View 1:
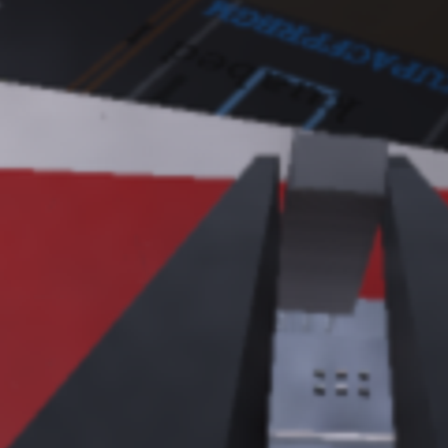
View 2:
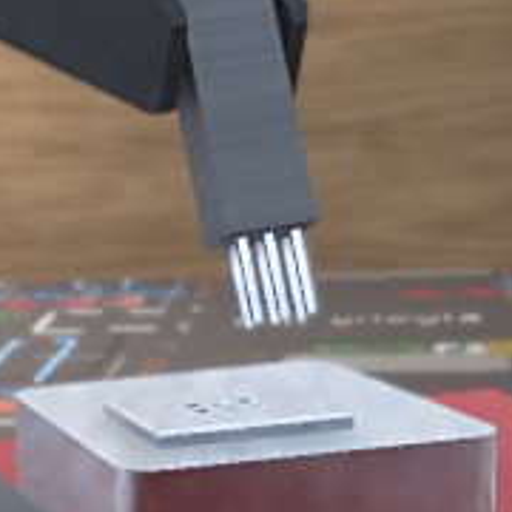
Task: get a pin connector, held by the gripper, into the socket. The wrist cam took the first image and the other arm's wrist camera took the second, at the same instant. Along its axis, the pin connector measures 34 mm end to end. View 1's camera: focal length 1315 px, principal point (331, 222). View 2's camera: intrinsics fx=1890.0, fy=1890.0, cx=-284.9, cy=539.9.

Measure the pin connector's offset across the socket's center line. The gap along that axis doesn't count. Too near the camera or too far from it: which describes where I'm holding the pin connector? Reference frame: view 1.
Too far from it.
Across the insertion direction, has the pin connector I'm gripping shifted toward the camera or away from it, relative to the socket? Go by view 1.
It has shifted away from the camera.
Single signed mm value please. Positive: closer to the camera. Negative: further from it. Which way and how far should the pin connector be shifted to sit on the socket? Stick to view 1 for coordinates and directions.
2.0
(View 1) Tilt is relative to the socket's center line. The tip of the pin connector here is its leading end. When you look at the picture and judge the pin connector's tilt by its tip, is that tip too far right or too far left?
The tip is too far left.
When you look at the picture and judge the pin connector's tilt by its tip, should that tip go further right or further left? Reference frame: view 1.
The tip should go further right.
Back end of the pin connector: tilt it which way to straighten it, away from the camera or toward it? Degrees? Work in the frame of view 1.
Away from the camera, 21°
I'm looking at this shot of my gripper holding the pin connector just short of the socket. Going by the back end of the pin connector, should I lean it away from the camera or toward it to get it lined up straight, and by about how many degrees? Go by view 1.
Away from the camera, 21°
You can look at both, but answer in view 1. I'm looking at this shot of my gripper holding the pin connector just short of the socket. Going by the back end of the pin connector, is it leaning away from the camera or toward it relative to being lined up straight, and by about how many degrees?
Toward the camera, 21°
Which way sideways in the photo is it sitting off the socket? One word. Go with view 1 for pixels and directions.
left
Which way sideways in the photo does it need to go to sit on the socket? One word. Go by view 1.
right
